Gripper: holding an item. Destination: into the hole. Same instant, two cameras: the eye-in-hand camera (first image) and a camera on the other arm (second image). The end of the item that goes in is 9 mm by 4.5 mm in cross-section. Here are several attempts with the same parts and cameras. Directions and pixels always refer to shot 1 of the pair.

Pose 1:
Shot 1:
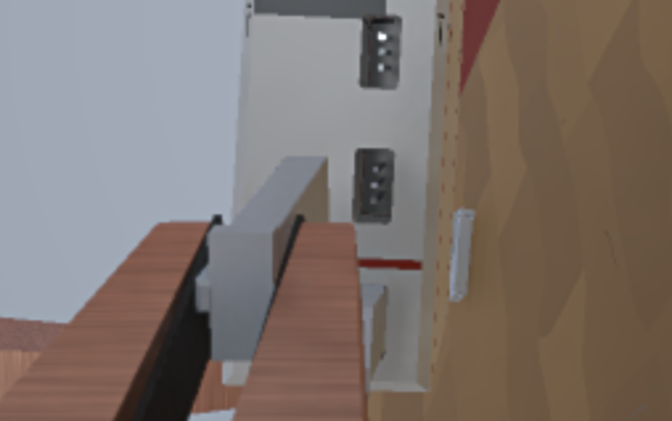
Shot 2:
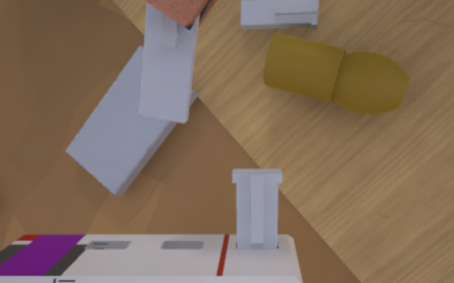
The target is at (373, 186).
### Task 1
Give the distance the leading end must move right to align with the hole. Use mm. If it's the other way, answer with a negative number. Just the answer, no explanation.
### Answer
3.6

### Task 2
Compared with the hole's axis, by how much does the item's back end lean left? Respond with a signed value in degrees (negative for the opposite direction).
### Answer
1

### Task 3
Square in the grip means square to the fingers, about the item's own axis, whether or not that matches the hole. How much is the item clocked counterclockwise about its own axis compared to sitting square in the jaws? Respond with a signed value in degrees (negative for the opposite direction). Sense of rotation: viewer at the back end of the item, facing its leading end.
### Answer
0

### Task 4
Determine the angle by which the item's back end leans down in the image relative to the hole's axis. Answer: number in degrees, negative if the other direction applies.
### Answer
10

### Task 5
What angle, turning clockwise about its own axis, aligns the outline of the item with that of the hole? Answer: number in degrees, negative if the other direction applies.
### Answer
3

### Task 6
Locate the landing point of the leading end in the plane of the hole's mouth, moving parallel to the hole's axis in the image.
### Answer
(344, 174)

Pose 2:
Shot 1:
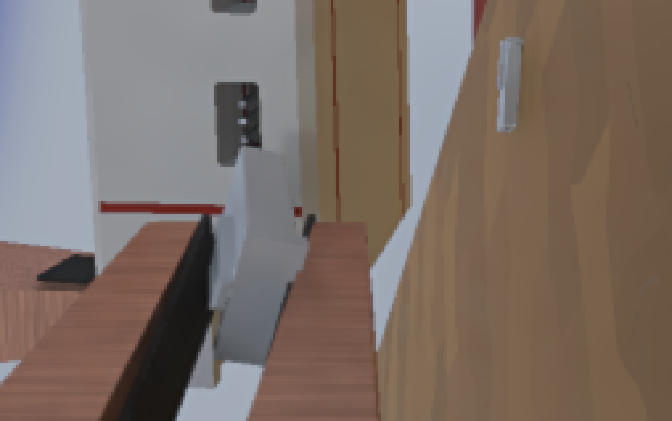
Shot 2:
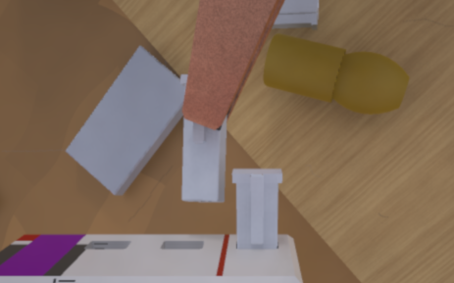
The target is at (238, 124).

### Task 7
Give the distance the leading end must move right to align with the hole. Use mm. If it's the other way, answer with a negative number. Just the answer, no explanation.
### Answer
-4.4

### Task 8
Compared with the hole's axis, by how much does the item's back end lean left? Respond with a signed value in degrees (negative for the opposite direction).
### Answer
-20

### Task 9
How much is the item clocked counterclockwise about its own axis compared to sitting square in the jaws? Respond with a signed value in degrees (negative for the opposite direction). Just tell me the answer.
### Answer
-17

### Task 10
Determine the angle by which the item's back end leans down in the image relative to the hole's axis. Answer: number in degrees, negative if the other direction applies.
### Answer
2

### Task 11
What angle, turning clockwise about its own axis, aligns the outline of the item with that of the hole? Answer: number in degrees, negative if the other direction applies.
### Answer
-17

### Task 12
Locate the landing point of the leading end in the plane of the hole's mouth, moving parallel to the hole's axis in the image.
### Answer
(278, 166)

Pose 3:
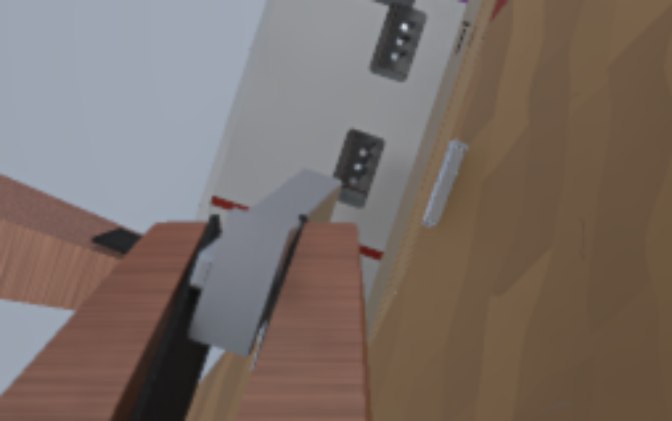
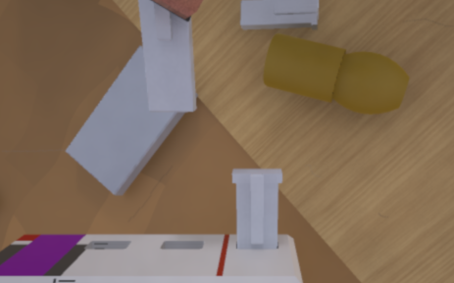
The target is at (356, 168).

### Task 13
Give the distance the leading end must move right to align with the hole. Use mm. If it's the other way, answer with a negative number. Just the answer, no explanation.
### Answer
0.0

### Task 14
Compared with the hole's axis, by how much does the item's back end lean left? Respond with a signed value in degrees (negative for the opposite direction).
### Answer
0

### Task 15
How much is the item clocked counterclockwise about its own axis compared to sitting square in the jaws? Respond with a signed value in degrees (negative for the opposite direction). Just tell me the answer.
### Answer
-18

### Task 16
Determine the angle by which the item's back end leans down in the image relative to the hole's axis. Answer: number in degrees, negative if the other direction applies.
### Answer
0

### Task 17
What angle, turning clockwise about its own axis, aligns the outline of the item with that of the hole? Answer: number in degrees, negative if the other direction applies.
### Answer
0

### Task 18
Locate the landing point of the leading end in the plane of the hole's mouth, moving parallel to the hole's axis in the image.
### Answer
(355, 168)

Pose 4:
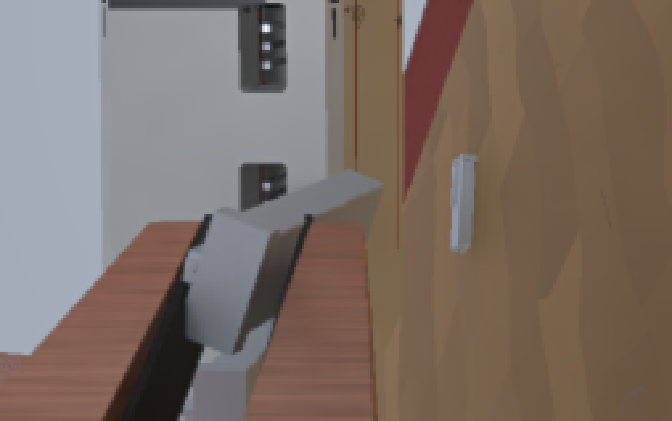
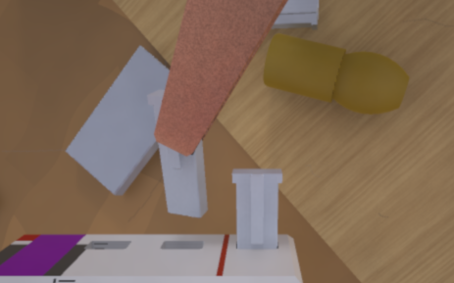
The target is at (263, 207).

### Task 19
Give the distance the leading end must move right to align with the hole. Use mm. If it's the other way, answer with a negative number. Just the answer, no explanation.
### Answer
-10.4

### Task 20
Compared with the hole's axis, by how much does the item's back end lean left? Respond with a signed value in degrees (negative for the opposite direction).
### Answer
12

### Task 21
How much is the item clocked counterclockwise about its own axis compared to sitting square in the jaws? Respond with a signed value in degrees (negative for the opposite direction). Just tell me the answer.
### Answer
-19

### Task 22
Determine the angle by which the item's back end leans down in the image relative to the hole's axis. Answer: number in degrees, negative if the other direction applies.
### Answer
0

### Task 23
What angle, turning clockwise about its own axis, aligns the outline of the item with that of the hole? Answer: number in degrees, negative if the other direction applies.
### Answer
-18

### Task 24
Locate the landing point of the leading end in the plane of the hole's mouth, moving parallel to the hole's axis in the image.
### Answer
(360, 207)

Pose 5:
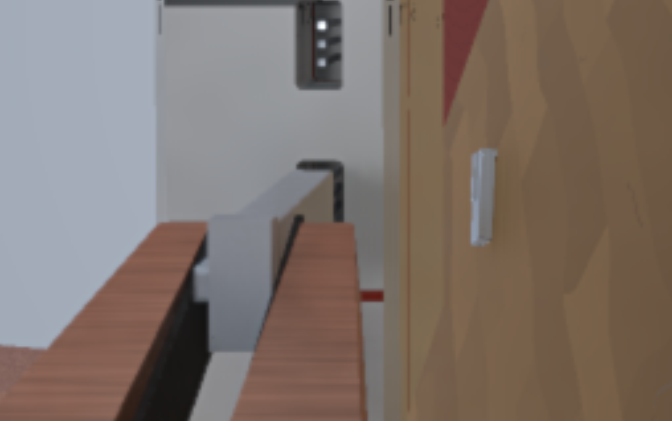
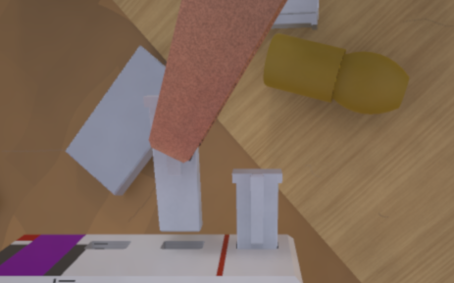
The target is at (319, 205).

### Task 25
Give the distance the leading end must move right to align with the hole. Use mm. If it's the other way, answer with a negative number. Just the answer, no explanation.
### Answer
0.0

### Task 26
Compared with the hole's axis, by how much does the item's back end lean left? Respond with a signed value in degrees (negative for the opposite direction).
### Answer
0

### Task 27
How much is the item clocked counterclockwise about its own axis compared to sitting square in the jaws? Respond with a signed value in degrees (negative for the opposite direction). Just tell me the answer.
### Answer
0

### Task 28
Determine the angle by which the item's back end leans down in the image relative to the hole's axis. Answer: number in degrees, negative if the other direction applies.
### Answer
0

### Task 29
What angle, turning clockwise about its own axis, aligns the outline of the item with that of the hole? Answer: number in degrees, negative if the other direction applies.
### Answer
0

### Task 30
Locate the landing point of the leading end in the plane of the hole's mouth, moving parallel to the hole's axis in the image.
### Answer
(319, 205)

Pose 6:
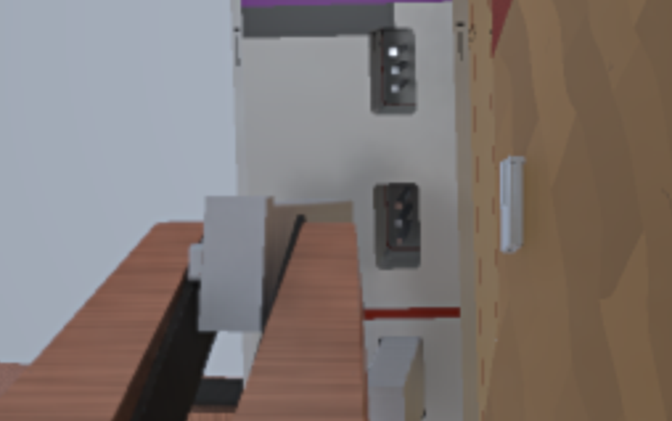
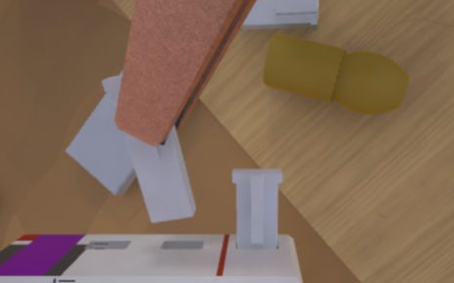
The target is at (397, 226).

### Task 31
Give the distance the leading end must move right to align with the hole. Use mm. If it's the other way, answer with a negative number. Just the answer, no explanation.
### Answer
5.6

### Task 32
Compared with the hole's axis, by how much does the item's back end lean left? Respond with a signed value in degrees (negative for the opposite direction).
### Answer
5

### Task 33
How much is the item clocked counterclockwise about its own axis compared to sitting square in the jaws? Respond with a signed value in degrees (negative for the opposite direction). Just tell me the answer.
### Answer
-1

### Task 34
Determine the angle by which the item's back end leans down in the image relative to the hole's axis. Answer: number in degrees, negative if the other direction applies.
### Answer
-10

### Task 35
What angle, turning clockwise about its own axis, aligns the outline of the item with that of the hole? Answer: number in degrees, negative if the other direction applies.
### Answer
-2

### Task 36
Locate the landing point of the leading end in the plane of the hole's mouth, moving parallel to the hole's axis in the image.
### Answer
(346, 224)
